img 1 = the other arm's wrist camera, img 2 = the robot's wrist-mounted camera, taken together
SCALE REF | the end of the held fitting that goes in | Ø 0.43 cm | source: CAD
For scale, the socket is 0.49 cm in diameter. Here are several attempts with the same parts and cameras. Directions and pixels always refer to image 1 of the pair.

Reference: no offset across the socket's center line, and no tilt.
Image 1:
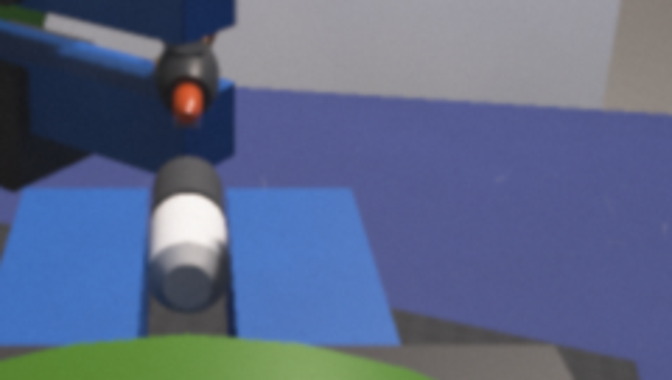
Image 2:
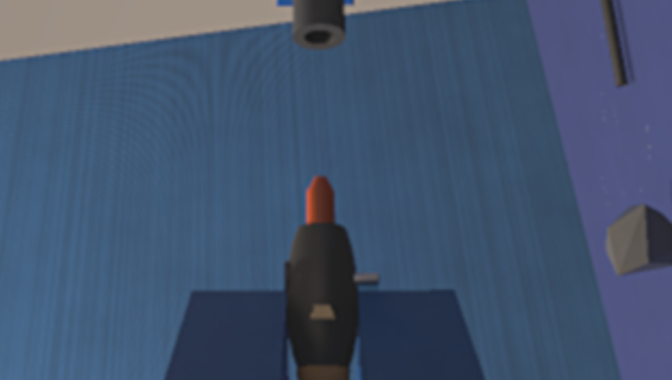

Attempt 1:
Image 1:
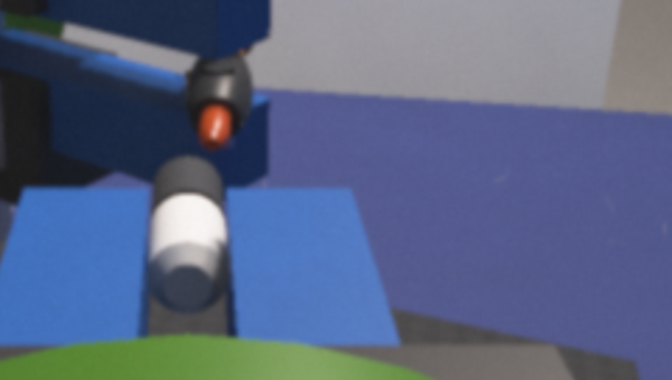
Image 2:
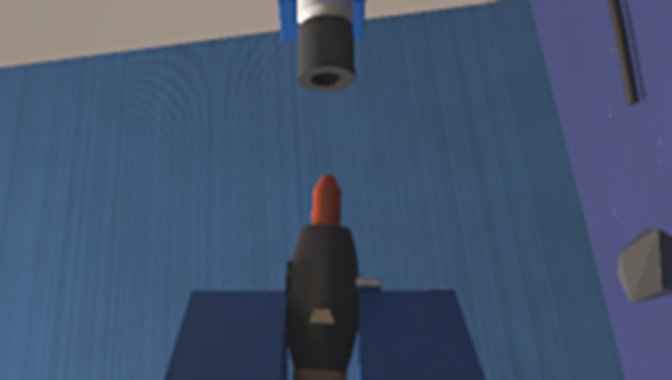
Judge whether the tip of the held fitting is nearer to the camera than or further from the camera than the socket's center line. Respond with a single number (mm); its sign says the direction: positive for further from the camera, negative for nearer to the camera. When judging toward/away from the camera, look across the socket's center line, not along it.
0
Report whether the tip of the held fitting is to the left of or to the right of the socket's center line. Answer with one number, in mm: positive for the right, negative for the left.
4
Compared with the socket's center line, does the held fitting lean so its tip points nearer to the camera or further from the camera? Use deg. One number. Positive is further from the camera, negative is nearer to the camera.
3.2
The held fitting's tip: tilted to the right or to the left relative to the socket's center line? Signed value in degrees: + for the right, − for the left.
-4.2
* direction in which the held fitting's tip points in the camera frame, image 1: [-0.07, 0.28, -0.96]
